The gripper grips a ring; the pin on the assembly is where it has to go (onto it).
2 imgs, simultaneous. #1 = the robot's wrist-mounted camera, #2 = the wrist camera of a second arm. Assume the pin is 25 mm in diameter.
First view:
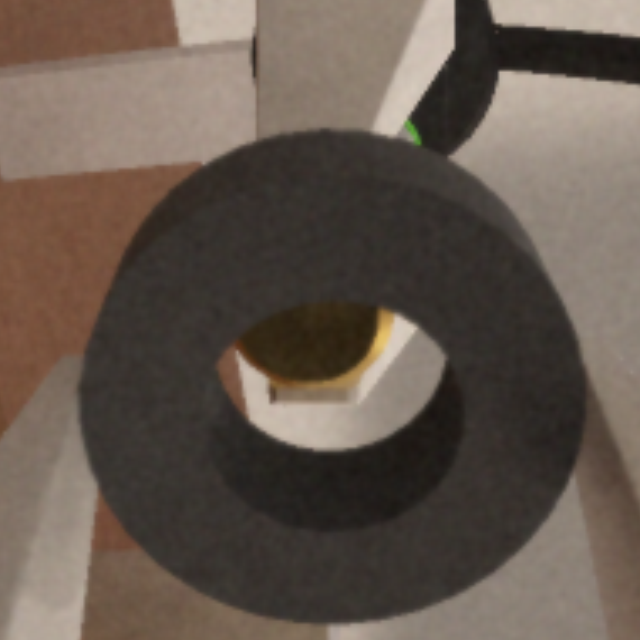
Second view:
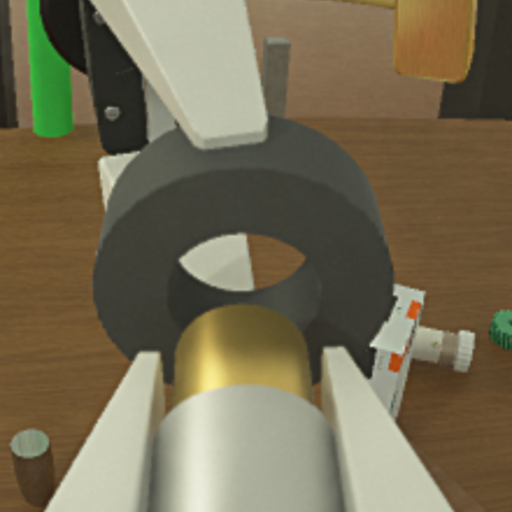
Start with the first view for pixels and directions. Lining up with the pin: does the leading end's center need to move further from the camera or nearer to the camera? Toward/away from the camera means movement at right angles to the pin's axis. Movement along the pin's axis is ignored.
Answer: further

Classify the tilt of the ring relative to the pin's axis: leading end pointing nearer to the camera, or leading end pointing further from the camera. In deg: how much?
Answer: 2° further

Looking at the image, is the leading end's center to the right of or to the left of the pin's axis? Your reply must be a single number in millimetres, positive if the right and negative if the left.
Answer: 4.4
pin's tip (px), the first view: (306, 317)
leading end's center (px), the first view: (330, 349)
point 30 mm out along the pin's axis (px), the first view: (278, 418)
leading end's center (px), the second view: (243, 297)
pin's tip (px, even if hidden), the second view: (241, 352)
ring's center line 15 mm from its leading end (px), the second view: (242, 251)
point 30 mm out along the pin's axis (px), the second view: (239, 268)
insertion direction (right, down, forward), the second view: [0.01, 0.59, -0.81]
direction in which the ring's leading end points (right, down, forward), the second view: [0.01, 0.67, -0.74]
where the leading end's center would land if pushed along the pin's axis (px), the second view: (244, 332)
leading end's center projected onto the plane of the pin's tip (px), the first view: (338, 313)
